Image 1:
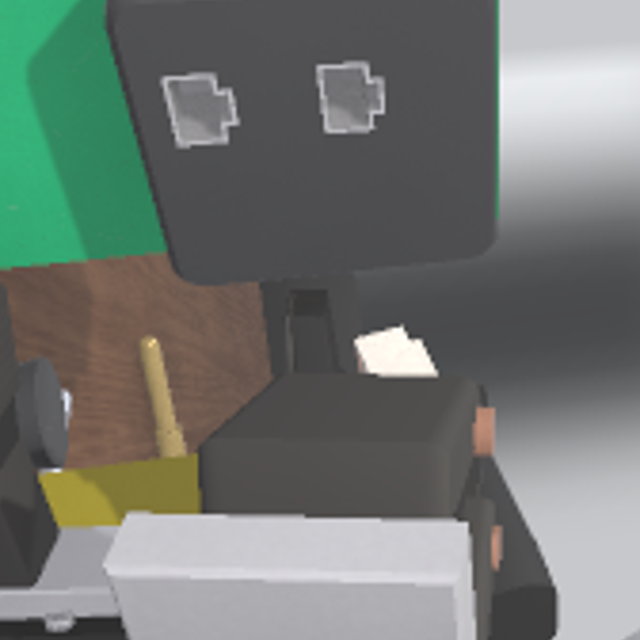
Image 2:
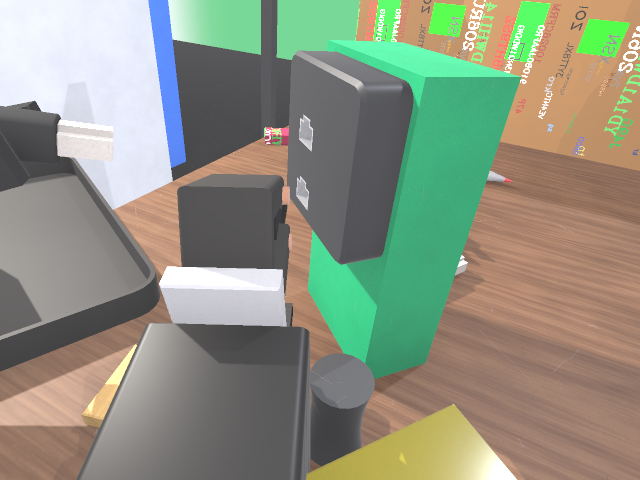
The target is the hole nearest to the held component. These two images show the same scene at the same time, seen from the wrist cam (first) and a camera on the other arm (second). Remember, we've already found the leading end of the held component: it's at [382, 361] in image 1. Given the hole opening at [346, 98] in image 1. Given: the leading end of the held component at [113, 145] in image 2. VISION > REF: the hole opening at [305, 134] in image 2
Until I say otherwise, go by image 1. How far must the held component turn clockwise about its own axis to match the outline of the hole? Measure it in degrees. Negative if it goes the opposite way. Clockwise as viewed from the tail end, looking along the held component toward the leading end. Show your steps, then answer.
Across its leading end, its midline runs from [350, 370] to [412, 352]
Matched to the hole, that would run from [350, 370] to [412, 353]
So it's rolled about 1° counterclockwise
Answer: 1
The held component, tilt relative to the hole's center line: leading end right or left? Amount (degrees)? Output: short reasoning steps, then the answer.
Leading end at [382, 361]
30 mm back along its center line: [458, 526]
If it were straight, that would be at [409, 538]
The difference has a component of 49.8 px right
At about 8.33 px/mm, that's 49.8 / 8.33 = 6.0 mm
Its tail end leans asin(6.0 / 30) = 12° that way, so its leading end points left
Answer: Left, 12 degrees
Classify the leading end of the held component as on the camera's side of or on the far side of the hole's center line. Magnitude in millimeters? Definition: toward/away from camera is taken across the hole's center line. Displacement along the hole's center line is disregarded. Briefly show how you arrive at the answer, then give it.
Image 1: leading end at [382, 361], hole at [346, 98]
Image 2: leading end at [113, 145], hole at [305, 134]
Let g be the gap along the axis, d the offset away from image 1's camera, and s the offset to the right in image 1
s ≈ -0.9 mm
In image 1 it looks 34.6 mm out along the axis: 0.55 g + 0.83 d = 34.6
In image 2 it looks 63.3 mm out along the axis: 0.94 g - 0.34 d - 0.11 s = 63.3
Solving: g = 66.4 mm, d = -2.3 mm
Answer: Camera's side, 2.3 mm
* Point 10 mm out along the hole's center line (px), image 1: [351, 132]
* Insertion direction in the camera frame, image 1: [-0.22, -0.75, 0.63]
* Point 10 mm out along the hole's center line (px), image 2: [280, 135]
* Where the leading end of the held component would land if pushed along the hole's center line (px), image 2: [303, 134]
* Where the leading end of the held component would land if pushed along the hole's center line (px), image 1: [338, 87]
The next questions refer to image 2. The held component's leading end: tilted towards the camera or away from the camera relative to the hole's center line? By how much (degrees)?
Away, 4 degrees
